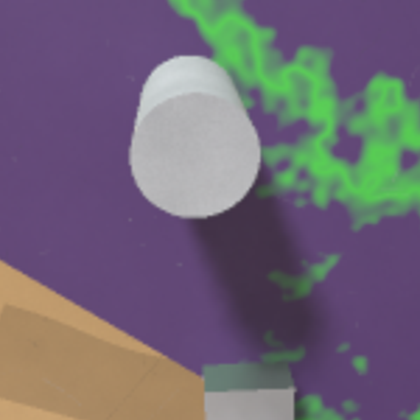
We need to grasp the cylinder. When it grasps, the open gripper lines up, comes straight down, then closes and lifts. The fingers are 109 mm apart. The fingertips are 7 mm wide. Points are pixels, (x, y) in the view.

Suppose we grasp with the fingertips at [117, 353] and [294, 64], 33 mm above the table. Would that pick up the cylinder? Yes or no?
No
